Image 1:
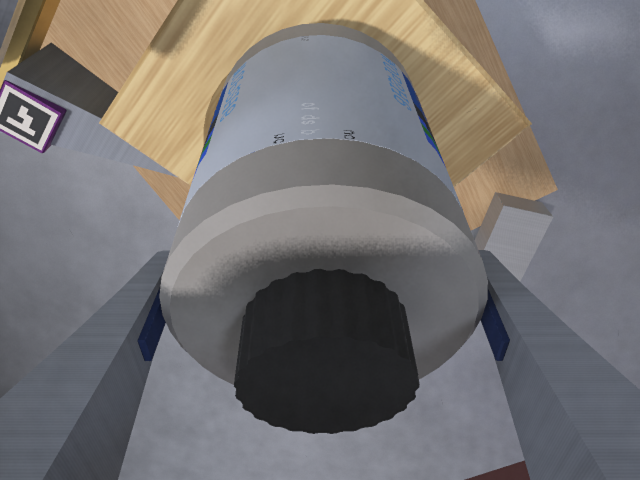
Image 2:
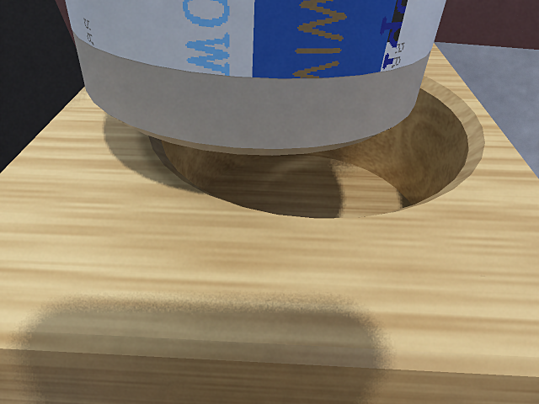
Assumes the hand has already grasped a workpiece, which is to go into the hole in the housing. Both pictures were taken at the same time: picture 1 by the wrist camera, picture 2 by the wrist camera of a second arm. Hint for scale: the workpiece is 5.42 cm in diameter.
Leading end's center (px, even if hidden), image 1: (318, 123)
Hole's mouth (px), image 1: (307, 150)
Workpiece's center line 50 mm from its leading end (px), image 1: (322, 246)
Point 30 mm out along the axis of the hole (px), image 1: (304, 202)
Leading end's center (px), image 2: (254, 84)
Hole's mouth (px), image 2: (311, 109)
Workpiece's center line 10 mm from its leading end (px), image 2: (256, 23)
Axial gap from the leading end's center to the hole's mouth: 7.2 mm
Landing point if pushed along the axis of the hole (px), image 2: (255, 120)
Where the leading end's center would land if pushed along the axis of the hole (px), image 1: (318, 114)
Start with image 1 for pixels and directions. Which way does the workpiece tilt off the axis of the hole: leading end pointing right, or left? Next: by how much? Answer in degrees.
Left, 2°
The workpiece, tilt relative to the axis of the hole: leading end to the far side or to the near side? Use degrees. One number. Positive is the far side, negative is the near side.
-5
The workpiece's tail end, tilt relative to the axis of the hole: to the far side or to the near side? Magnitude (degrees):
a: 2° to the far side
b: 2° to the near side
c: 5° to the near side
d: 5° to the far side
d
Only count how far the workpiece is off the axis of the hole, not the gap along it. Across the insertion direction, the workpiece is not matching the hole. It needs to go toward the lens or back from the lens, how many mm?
Back from the lens, 11.6 mm.
